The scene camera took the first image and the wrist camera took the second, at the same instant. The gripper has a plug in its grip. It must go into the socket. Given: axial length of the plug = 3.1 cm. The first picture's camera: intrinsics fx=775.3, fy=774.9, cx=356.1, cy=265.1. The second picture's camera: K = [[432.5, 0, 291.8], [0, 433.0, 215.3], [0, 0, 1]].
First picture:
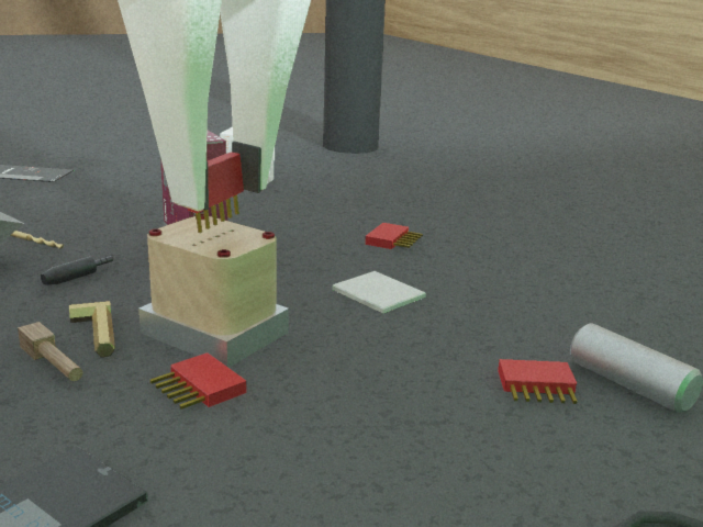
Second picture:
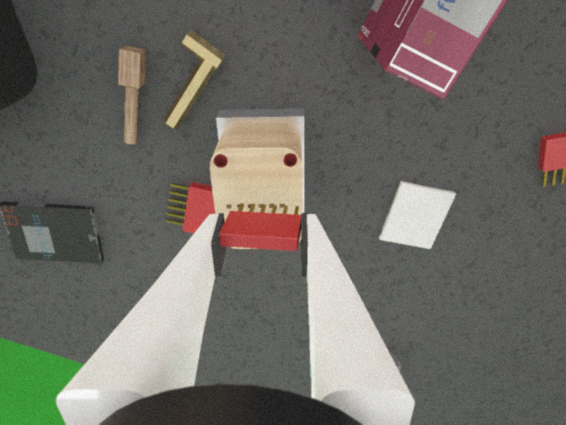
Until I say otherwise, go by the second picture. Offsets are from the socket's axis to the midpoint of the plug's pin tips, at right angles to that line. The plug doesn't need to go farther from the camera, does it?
Yes, it does.
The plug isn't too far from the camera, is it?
No, it isn't.
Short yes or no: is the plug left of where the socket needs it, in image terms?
No
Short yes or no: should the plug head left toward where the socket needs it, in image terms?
Yes
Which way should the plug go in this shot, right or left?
It should go left.
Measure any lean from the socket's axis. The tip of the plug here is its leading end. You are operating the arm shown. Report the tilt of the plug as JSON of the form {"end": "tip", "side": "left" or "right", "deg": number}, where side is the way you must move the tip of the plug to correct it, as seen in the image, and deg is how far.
{"end": "tip", "side": "left", "deg": 6}
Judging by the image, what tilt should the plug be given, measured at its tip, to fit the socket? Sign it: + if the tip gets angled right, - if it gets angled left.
-6°
